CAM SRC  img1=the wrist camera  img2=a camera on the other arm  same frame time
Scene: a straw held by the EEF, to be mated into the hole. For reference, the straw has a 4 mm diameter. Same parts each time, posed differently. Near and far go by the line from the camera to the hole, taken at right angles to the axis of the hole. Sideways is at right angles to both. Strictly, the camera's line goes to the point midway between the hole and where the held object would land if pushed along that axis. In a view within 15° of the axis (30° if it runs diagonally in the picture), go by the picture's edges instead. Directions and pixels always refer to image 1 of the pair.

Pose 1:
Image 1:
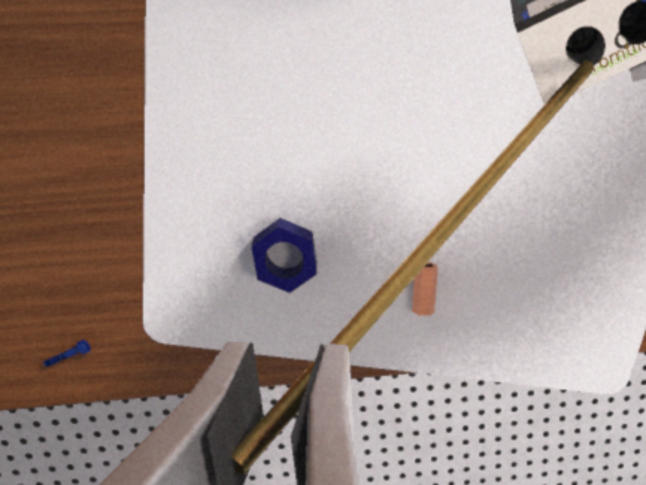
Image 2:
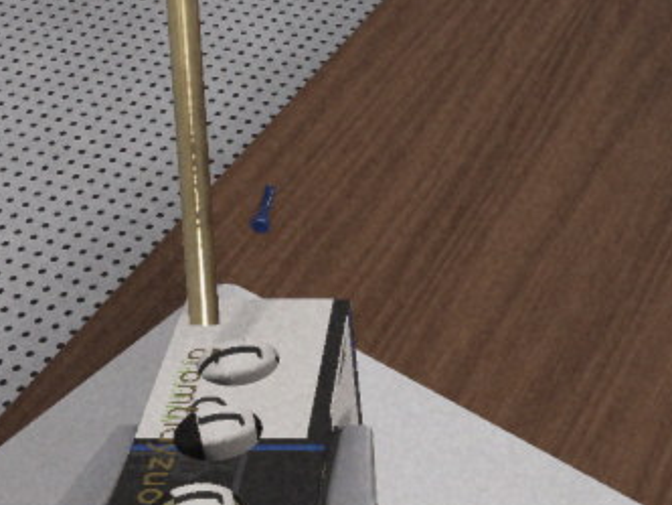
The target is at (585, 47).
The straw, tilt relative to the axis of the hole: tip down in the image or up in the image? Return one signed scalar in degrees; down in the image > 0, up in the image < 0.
-12
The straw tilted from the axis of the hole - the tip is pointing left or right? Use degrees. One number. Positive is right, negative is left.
26
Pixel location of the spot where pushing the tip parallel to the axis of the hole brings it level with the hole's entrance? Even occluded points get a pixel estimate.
(585, 63)

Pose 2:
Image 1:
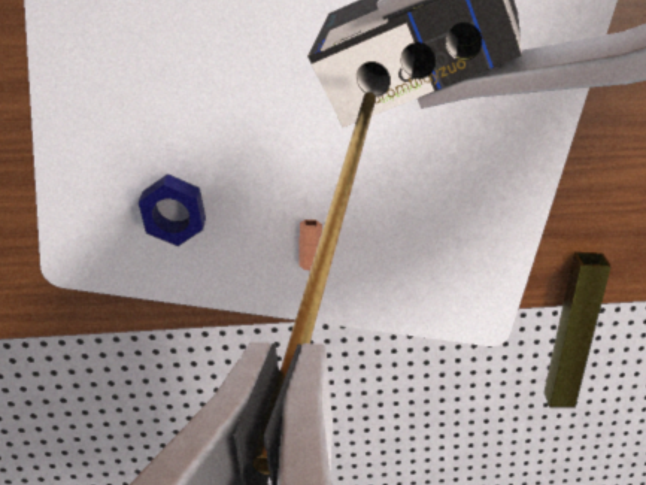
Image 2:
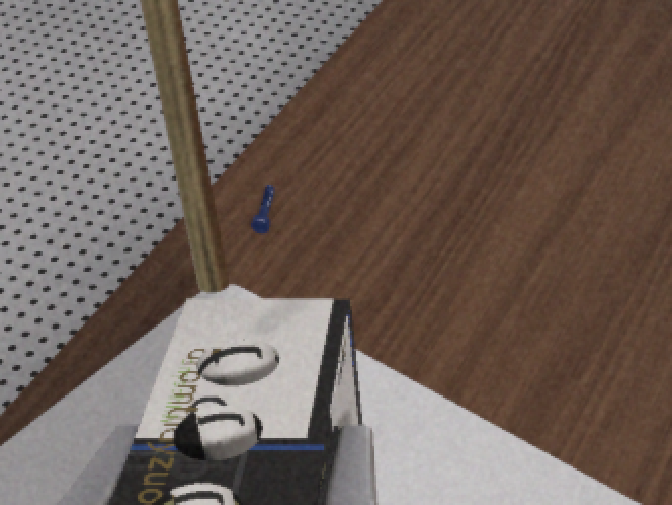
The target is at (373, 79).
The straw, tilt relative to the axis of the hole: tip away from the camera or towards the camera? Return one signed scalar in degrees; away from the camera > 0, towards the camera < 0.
0
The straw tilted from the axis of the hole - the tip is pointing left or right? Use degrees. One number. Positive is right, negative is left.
0
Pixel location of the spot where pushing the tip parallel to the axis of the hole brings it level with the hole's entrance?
(373, 84)

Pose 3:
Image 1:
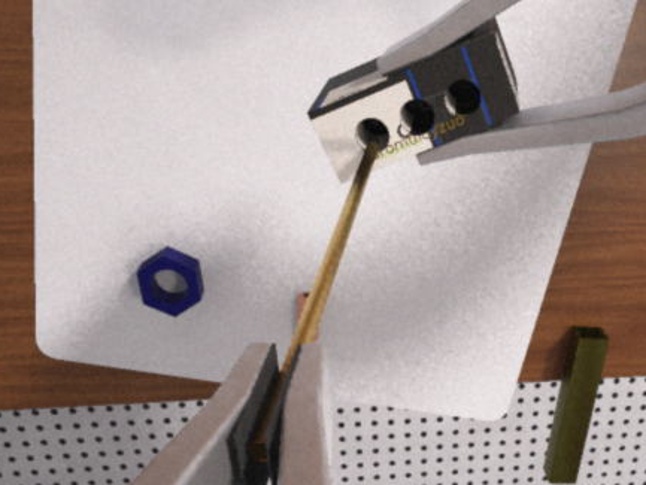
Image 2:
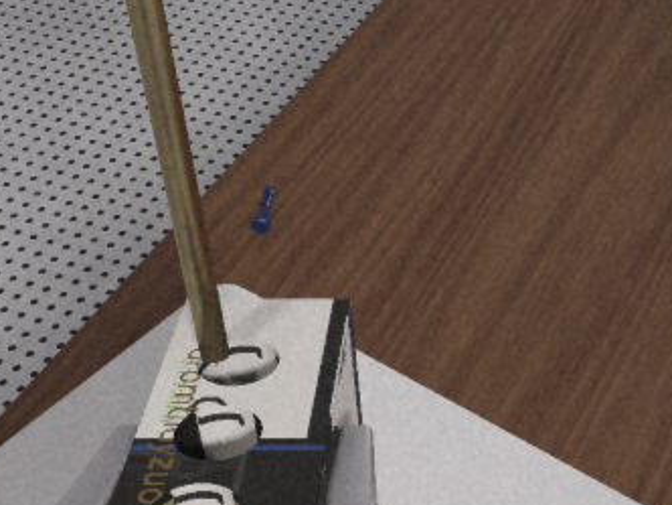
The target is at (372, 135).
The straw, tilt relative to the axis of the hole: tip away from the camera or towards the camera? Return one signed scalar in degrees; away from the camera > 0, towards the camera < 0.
0
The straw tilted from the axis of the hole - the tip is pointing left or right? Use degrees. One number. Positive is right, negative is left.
0
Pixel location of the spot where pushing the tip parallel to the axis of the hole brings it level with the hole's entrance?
(372, 147)

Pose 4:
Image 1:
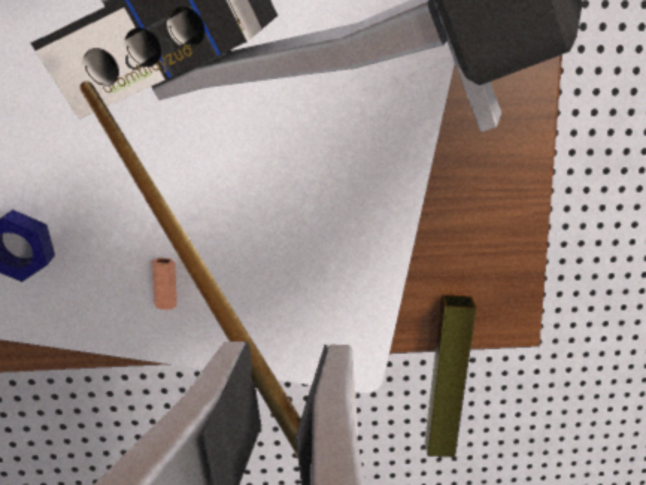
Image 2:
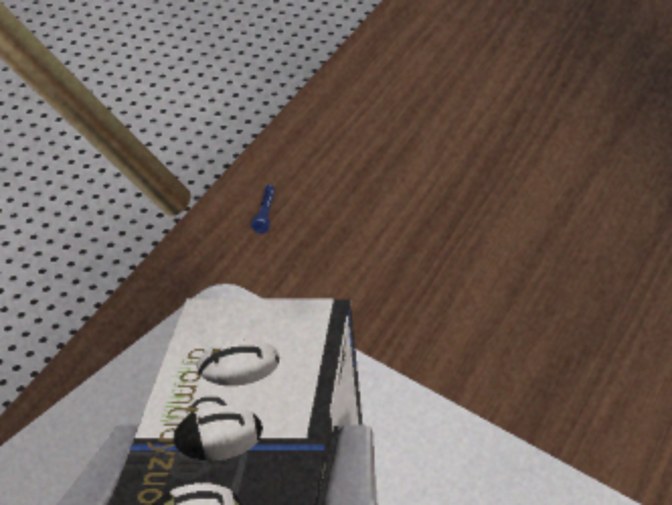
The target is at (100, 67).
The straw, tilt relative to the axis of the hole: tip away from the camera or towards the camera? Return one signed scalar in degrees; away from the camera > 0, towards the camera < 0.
25
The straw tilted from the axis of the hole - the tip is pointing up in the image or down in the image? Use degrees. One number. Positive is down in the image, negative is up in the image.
-22
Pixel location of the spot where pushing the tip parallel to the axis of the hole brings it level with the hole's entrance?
(120, 67)

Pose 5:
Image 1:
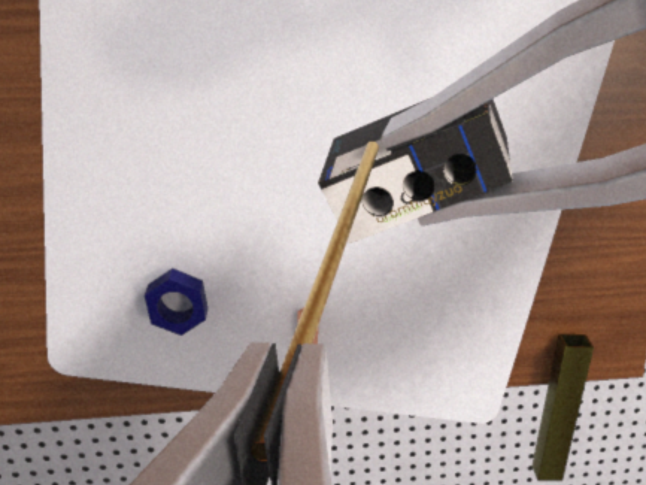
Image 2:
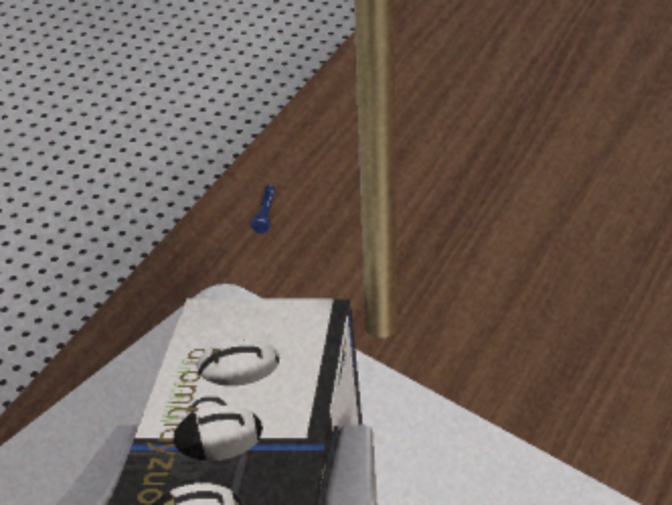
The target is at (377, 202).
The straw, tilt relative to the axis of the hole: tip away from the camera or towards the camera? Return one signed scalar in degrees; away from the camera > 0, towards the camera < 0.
2
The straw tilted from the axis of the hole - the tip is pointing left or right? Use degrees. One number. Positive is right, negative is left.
2
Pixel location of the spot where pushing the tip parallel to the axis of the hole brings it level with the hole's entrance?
(375, 136)
